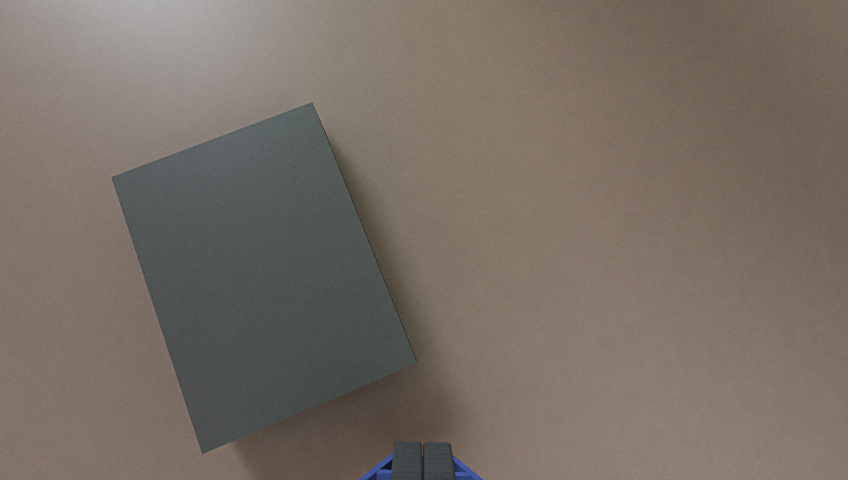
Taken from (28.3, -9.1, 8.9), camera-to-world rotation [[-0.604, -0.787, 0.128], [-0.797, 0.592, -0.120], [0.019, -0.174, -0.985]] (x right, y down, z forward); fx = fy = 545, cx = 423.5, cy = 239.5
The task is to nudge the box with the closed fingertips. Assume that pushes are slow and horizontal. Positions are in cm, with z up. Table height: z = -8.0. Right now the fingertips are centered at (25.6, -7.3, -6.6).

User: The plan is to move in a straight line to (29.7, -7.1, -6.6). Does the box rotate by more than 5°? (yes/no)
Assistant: no

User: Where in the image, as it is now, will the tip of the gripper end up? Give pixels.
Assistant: (326, 339)

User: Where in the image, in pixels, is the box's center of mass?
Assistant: (270, 272)
